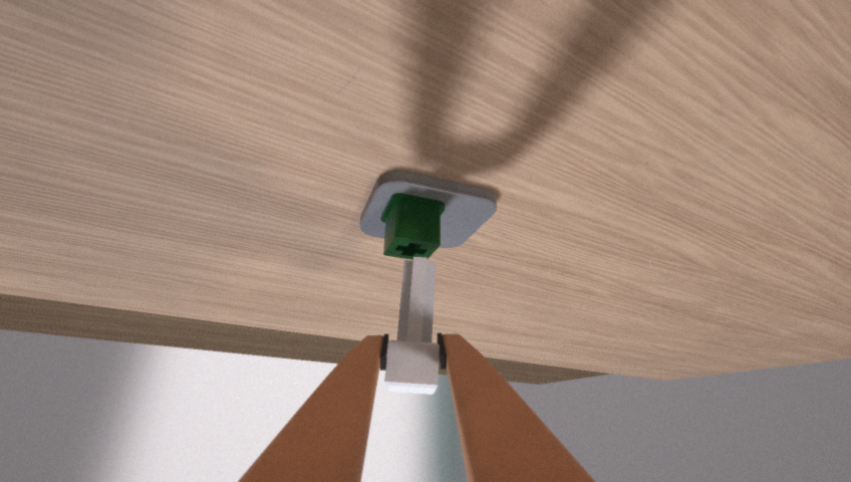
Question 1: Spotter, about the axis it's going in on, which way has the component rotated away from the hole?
Counterclockwise

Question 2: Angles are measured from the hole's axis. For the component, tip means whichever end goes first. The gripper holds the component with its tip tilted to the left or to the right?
The tip is tilted to the right.

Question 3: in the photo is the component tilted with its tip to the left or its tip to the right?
right

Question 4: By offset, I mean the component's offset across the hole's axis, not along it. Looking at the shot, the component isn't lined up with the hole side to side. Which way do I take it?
Left

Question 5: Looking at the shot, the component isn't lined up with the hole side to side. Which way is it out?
Right

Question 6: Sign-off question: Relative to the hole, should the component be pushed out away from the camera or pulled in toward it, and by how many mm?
Out away from the camera, 5 mm

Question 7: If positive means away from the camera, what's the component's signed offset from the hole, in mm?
-5 mm
